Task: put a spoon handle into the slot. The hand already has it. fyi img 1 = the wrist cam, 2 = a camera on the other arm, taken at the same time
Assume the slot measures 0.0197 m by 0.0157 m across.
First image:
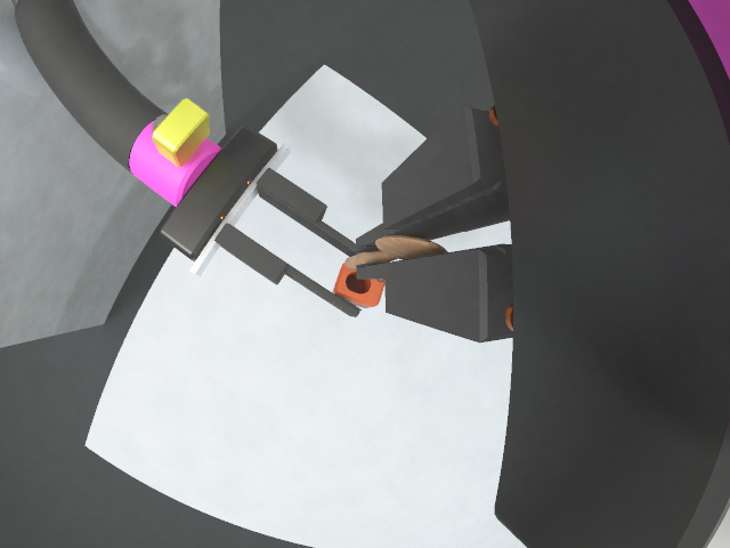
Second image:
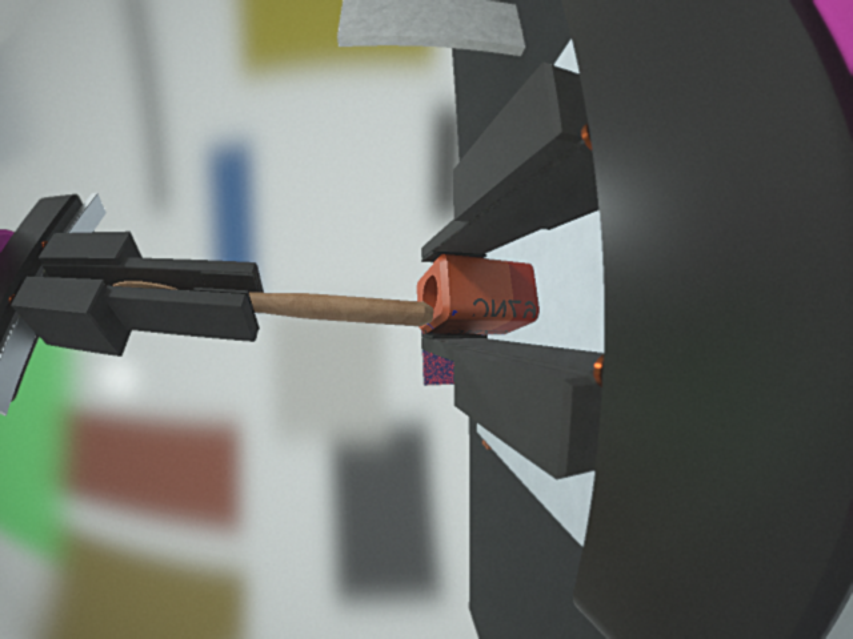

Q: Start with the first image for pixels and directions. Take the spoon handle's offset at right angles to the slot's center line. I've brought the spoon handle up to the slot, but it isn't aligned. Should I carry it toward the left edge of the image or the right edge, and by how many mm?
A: The right edge, 5 mm
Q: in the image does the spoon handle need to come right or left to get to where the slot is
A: right
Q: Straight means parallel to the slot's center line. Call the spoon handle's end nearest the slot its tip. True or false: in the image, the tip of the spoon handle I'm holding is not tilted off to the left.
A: False
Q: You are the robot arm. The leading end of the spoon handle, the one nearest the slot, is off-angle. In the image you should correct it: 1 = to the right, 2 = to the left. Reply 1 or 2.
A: 1
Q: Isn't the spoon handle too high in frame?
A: Yes
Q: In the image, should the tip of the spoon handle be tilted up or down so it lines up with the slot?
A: down
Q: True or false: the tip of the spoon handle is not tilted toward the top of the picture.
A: False
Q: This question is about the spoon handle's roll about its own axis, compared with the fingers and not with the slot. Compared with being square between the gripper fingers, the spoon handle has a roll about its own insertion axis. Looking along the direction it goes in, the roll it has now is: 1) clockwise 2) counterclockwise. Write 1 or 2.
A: 1
